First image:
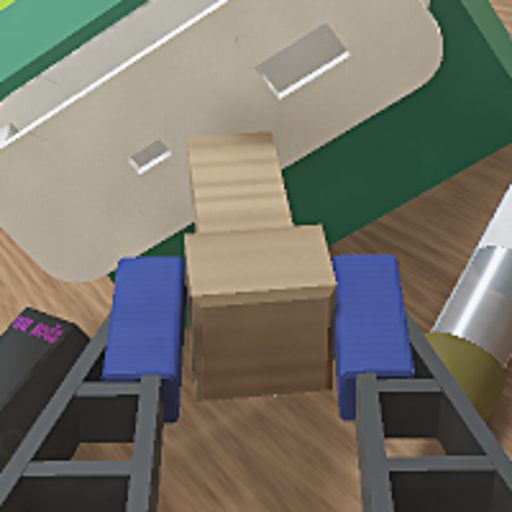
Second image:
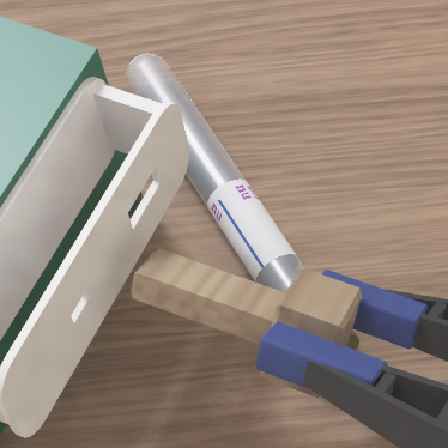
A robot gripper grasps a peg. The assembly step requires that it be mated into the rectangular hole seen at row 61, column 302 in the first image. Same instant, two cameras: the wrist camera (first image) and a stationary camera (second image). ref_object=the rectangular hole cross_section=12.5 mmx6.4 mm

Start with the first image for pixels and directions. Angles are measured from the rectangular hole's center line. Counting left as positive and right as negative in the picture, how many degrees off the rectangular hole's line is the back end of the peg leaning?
-6°
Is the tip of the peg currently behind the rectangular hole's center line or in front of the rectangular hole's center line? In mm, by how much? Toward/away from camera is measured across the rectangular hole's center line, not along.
10.4 mm behind
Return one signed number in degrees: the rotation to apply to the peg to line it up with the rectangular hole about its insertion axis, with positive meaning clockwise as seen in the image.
-35
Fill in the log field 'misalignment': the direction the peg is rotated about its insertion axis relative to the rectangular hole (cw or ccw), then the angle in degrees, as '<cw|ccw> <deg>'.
cw 35
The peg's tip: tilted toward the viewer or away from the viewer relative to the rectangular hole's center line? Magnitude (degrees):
3° toward
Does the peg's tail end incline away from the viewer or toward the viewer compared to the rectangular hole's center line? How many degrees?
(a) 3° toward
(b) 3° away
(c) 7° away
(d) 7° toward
b
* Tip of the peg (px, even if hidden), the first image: [229, 148]
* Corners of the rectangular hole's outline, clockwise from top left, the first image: [254, 67], [326, 22], [350, 55], [279, 99]
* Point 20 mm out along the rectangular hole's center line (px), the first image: [307, 129]
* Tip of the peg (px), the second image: [142, 271]
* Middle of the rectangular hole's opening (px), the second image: [144, 197]
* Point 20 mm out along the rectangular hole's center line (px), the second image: [229, 227]
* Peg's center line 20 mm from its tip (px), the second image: [232, 304]
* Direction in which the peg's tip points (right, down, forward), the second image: [-0.94, -0.32, 0.14]
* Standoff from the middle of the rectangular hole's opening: 6.8 mm
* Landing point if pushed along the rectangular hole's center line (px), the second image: [113, 260]
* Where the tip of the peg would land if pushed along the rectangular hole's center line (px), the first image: [229, 125]
